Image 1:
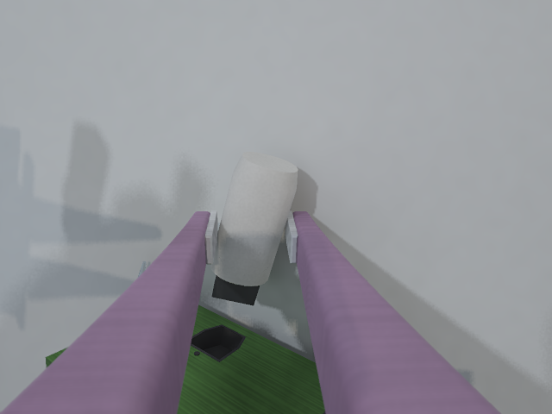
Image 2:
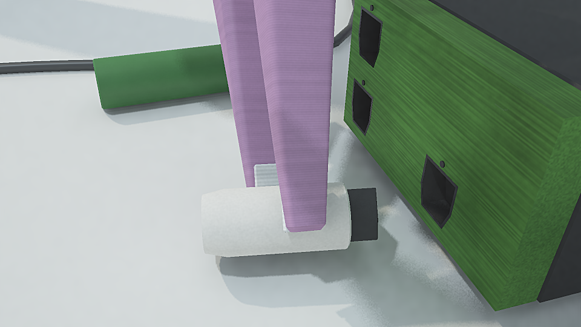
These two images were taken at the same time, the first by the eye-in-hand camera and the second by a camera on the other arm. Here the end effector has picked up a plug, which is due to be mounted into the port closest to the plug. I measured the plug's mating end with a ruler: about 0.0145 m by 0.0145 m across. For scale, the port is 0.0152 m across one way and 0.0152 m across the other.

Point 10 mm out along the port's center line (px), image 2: (405, 199)
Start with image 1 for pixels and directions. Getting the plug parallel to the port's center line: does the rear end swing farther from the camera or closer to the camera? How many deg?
Farther, 6°
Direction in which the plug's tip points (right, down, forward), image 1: [-0.27, 0.90, 0.34]
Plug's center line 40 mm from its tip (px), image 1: (263, 185)
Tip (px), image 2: (371, 213)
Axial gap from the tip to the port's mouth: 19.1 mm
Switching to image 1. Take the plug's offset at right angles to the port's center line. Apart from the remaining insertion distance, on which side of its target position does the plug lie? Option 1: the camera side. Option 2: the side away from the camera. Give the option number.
2
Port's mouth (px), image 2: (436, 193)
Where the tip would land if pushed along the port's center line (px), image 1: (230, 337)
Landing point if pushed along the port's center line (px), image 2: (430, 202)
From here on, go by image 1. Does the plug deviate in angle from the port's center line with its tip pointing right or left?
Left
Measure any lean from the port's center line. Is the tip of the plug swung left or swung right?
It's swung left.
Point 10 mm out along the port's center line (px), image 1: (219, 315)
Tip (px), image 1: (233, 289)
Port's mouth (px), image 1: (218, 340)
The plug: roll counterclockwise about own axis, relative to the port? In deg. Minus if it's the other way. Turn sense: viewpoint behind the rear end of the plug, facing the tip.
38
